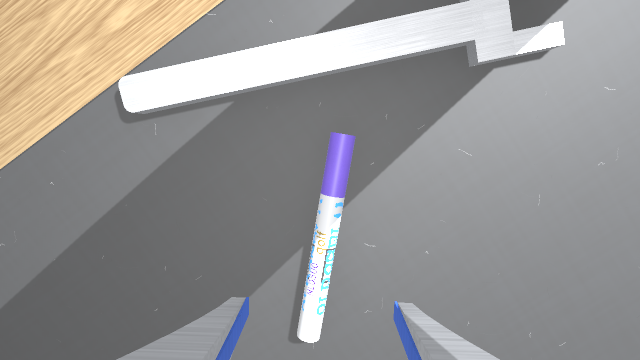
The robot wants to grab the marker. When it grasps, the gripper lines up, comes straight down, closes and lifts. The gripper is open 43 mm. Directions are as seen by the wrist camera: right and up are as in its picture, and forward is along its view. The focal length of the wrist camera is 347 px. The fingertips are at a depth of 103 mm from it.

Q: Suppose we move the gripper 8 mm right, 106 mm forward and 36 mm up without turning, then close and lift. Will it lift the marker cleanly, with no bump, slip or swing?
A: No

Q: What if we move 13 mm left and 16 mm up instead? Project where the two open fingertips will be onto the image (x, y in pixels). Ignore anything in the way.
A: (205, 250) and (349, 254)

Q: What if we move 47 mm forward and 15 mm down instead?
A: (271, 299) and (370, 303)
